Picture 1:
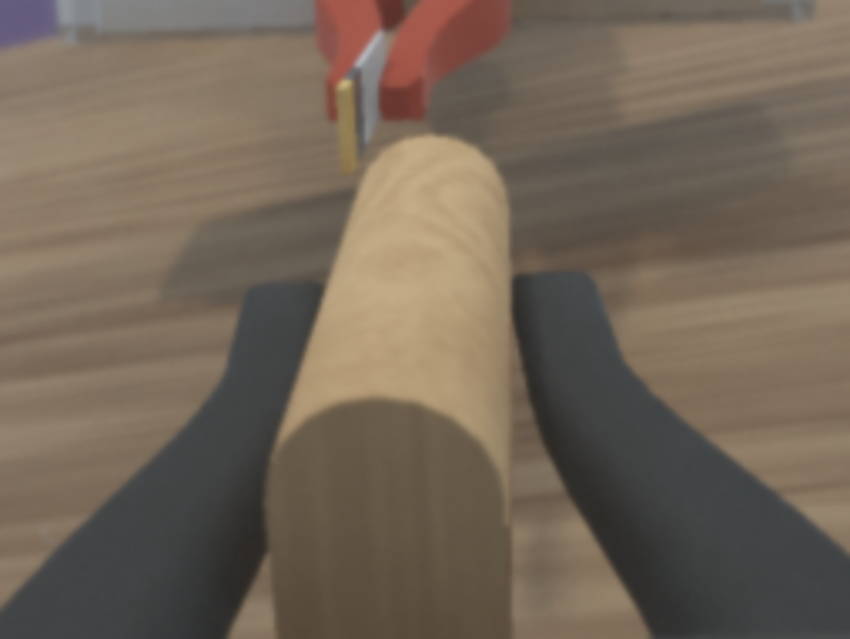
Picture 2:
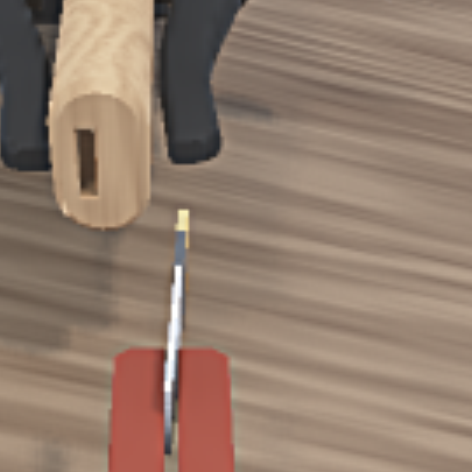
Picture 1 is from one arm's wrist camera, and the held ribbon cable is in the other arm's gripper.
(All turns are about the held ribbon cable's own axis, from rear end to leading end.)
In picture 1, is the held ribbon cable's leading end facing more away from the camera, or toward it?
Toward
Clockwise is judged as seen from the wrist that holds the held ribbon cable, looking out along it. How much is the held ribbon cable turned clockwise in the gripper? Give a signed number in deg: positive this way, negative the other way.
0
